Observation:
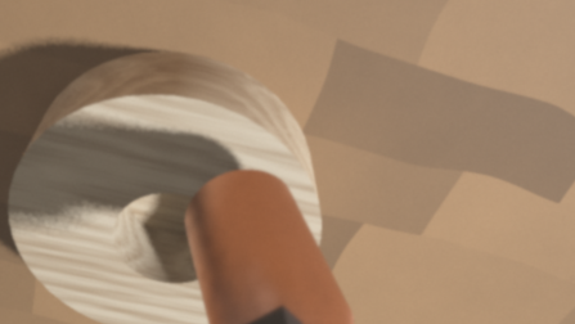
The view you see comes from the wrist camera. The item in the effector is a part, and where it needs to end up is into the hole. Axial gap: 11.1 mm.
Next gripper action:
Tilt the part's tail end 12° left, pivoting on its leading end. Shift the part 13.6 mm left and 17.5 mm away from the camera. Then push it straight in.
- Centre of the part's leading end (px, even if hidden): (239, 215)
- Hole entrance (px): (172, 241)
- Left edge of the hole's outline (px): (112, 237)
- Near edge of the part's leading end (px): (244, 170)
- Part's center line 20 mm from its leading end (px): (266, 287)
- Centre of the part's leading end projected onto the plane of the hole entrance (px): (239, 182)
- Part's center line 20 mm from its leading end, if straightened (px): (240, 289)
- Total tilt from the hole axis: 13°
